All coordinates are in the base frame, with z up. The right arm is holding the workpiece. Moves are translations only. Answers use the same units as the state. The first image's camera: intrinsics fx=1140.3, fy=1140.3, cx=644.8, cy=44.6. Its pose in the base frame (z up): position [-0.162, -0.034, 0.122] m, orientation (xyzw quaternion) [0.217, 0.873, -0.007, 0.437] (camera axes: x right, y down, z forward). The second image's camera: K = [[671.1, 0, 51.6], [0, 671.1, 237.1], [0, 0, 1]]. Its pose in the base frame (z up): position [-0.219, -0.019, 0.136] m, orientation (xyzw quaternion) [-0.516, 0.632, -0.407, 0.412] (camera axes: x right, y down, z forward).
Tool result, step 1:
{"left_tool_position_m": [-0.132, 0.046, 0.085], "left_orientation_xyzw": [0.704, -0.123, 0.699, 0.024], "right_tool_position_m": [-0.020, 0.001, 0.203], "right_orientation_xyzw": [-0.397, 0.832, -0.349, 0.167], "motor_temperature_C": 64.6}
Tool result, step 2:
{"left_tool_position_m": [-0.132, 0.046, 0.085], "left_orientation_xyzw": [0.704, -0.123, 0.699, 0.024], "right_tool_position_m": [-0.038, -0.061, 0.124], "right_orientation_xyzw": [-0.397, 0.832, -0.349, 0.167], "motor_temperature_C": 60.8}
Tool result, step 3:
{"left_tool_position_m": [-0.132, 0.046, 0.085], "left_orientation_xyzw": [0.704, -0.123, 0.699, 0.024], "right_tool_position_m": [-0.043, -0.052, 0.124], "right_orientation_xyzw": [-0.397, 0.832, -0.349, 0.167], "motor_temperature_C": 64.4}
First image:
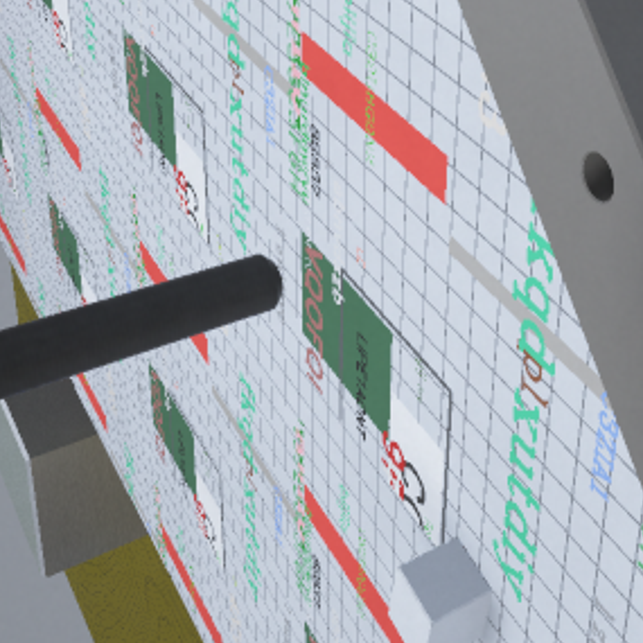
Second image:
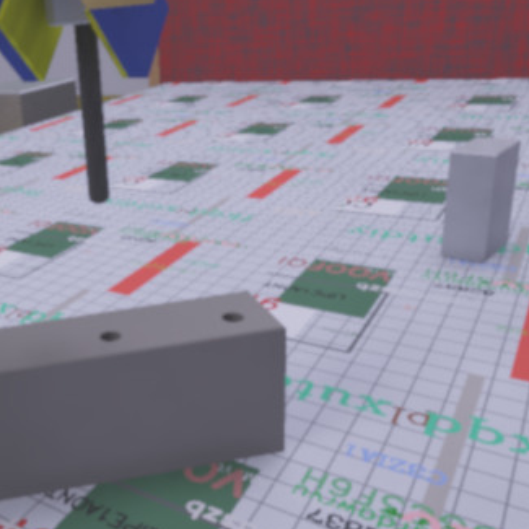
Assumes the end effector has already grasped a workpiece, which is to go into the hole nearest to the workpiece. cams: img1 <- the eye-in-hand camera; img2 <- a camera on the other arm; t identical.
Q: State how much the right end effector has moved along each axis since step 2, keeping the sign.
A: [-0.005, 0.009, 0.000]
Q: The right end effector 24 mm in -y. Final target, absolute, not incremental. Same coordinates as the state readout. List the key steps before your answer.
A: Now at [-0.043, -0.052, 0.124]
Move by [0.000, -0.024, 0.000]
x: -0.043 + 0.000 = -0.043
y: -0.052 - 0.024 = -0.076
z: 0.124 + 0.000 = 0.124
Answer: [-0.043, -0.076, 0.124]
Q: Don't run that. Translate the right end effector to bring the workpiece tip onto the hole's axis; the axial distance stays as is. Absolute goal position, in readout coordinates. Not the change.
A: [-0.043, -0.052, 0.124]
